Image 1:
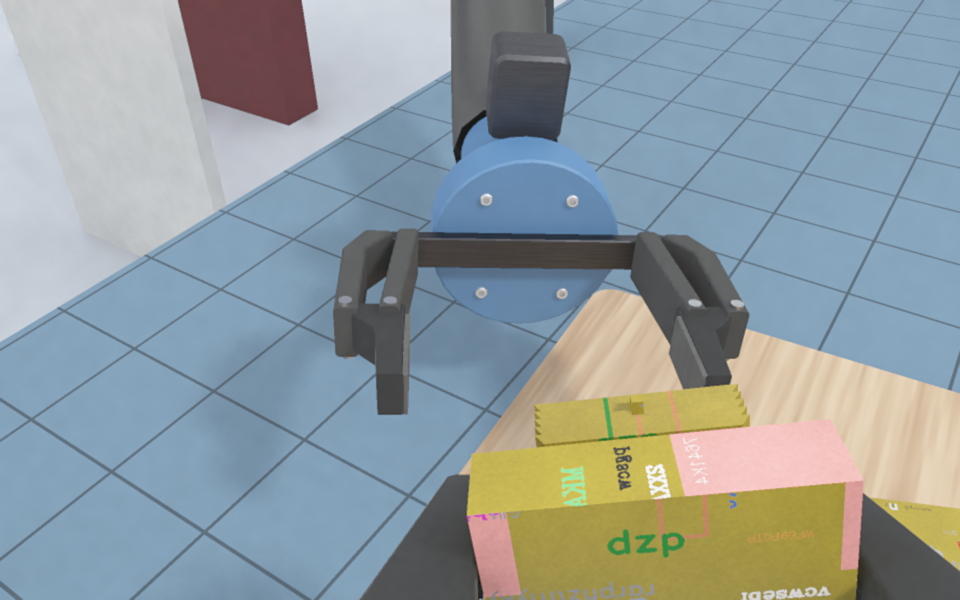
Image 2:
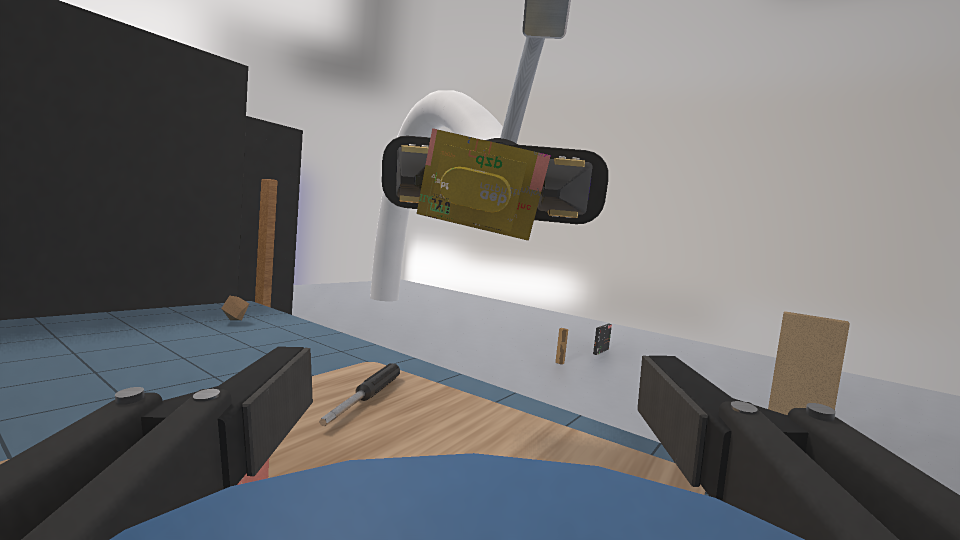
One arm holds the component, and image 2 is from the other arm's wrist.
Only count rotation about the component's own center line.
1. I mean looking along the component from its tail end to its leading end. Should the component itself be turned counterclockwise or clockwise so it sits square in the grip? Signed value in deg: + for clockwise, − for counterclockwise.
8

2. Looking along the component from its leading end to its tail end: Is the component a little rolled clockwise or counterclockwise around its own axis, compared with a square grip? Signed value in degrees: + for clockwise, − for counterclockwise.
8

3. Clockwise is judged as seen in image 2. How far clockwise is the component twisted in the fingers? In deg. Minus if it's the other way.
8
